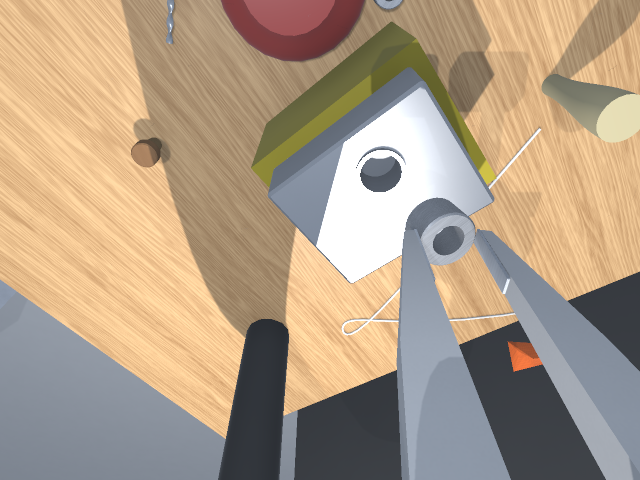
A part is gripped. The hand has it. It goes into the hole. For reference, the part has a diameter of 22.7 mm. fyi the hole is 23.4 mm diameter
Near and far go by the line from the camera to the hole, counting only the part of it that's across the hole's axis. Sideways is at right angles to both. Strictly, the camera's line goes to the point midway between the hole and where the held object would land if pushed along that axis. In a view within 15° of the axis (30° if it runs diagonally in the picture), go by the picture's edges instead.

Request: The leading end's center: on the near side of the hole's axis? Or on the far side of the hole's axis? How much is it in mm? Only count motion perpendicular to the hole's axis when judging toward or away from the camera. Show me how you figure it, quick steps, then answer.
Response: Leading end at [431, 223], hole at [380, 173]
Gap along the axis ≈ 69.3 mm
Pushed straight in, it lands at [402, 158]
Its miss has a component of 6.6 px to the near side
Scale that way ≈ 1.64 px/mm
Offset = 6.6 / 1.64 = 4.0 mm
Answer: 4.0 mm to the near side
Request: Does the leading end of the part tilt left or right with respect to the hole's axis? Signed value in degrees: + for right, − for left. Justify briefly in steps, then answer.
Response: Leading end at [431, 223]
10 mm back along its center line: [442, 235]
If it were straight, that would be at [437, 236]
The difference has a component of 5.8 px right
At about 2.69 px/mm, that's 5.8 / 2.69 = 2.2 mm
Its tail end leans asin(2.2 / 10) = 13° that way, so its leading end points left
Answer: -13
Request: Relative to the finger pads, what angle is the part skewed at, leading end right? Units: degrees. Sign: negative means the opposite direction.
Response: -12
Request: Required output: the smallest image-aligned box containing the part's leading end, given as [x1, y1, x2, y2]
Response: [405, 197, 457, 247]
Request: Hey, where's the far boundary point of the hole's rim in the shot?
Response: [387, 191]
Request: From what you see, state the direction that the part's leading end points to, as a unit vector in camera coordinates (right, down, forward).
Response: [-0.20, -0.49, 0.85]
